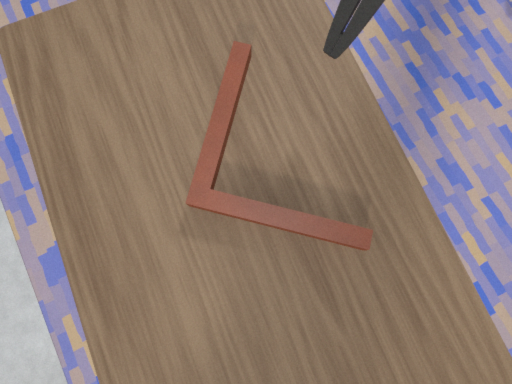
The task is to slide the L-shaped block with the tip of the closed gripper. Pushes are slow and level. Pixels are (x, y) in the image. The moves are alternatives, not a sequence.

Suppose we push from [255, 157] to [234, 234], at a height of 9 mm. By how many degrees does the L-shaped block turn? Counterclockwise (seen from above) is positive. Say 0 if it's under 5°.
0

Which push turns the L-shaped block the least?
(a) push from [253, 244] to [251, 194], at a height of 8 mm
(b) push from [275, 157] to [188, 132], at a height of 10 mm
(a)

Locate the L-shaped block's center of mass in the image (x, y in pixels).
[251, 167]

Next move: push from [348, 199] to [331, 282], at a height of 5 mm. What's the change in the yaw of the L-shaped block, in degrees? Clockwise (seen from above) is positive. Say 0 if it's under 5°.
22

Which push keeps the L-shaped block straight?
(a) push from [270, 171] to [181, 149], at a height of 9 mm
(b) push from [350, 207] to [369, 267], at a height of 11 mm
(a)

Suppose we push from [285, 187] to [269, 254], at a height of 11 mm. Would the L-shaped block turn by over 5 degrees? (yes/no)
yes
